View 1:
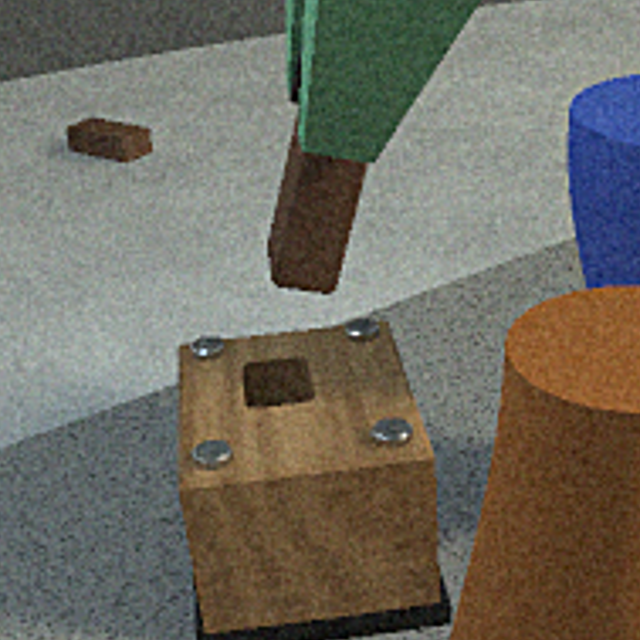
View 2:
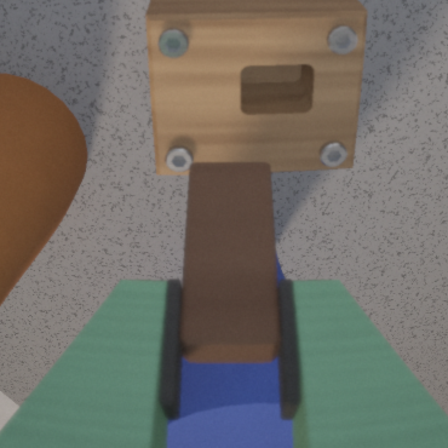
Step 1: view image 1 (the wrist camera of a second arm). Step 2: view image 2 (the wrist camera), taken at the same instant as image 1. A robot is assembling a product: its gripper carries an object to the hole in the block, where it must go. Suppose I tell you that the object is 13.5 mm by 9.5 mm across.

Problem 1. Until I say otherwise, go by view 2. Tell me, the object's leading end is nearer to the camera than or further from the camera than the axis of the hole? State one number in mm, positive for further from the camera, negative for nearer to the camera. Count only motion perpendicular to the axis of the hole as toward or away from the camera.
3.1

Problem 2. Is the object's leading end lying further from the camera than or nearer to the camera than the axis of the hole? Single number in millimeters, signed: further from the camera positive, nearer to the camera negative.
3.1

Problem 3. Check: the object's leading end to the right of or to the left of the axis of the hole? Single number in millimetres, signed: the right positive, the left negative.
-11.3

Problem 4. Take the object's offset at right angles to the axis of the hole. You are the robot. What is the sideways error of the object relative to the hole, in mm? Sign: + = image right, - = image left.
-11.3 mm

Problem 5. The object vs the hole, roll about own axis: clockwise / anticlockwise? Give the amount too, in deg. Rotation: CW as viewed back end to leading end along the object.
0°

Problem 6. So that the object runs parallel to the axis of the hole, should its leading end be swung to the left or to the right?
left

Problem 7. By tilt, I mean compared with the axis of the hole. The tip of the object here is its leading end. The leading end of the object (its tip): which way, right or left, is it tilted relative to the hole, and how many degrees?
Right, 5°

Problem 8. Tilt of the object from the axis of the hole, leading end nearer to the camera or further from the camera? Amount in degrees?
nearer, 16°

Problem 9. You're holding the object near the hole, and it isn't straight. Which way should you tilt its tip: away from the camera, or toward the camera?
away
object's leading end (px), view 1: [299, 272]
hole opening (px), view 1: [277, 381]
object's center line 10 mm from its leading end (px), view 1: [313, 211]
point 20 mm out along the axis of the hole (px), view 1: [265, 271]
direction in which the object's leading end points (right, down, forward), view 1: [-0.25, 0.87, 0.43]
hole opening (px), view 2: [277, 90]
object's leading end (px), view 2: [230, 176]
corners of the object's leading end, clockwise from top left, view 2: [195, 162], [264, 162], [262, 189], [197, 189]
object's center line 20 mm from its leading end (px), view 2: [230, 278]
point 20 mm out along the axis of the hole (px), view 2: [290, 139]
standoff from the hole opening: 24.0 mm
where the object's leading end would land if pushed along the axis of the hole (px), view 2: [225, 111]
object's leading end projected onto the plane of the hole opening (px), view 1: [312, 411]
